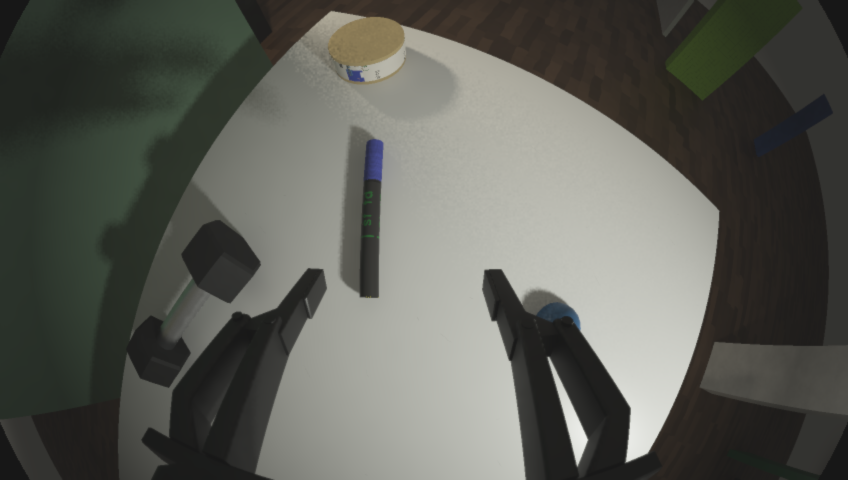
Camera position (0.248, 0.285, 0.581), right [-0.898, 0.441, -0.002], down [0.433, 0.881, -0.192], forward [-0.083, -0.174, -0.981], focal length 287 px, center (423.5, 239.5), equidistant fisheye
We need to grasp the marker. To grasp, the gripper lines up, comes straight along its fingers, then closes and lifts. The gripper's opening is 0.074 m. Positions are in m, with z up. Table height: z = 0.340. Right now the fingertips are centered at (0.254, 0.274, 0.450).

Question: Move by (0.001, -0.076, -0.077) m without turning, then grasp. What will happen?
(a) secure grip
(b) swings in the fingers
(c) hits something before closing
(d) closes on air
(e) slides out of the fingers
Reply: d

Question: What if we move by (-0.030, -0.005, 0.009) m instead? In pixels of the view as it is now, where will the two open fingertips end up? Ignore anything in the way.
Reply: (374, 238) and (539, 238)

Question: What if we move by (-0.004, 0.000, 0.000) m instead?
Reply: (333, 275) and (490, 275)

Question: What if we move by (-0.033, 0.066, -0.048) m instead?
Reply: (442, 354) and (552, 347)

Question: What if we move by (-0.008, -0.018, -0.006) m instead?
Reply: (329, 240) and (476, 240)

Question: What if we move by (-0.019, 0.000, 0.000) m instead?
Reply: (360, 261) and (517, 261)

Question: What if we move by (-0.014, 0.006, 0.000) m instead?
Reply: (357, 277) and (514, 276)

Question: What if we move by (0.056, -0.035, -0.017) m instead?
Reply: (238, 265) and (352, 268)

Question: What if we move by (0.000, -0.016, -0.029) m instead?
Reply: (331, 256) and (459, 256)
